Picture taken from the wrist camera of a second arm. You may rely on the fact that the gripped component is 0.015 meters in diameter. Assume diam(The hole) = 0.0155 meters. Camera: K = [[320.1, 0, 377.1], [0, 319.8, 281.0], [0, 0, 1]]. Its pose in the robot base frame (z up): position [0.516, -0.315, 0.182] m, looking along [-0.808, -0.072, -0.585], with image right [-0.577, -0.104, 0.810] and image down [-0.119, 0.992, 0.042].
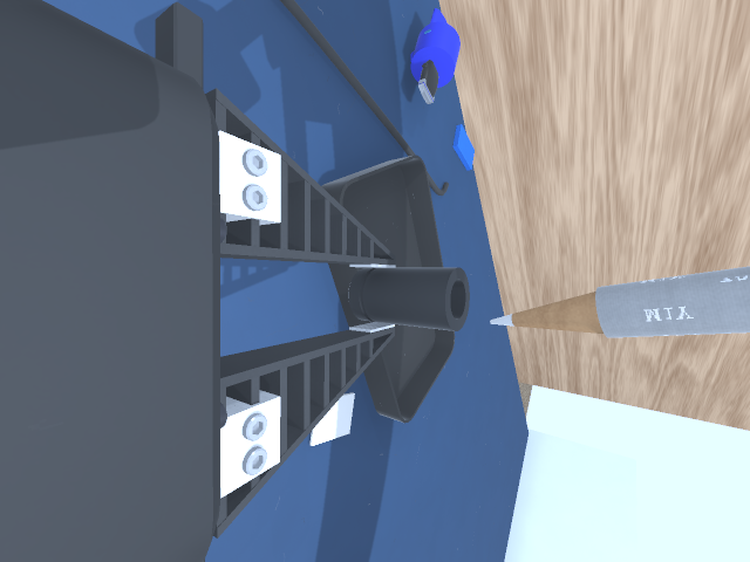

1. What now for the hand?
Swing the gripped component's rear end 10 degrees toward the bottom of the picture and 12 degrees further from the camera, pivoting on its leading end. Move the gripped component 7.6 mm toward the top of the picture and 3.4 mm nearer to the camera. Then push it straight in.
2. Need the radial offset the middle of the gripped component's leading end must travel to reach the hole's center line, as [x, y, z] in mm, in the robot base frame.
[3.5, -7.5, -0.2]
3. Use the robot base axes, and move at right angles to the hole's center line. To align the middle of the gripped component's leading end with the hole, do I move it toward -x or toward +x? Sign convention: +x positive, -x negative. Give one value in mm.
3.5
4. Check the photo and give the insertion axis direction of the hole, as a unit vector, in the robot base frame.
[-0.01, 0.02, -1.00]
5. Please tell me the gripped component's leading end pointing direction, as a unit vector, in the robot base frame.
[-0.21, 0.19, -0.96]
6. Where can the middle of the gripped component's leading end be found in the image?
[491, 321]
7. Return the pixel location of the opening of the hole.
[458, 299]
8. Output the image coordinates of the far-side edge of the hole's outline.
[465, 300]
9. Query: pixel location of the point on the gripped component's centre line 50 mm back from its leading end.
[669, 306]
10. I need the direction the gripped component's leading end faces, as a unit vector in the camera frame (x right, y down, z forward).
[-0.67, 0.17, 0.72]
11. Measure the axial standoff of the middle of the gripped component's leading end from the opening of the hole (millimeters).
11.9 mm
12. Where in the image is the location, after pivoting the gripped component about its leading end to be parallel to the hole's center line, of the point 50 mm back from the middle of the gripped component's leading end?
[672, 339]
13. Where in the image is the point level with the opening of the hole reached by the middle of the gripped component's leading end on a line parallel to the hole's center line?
[460, 319]
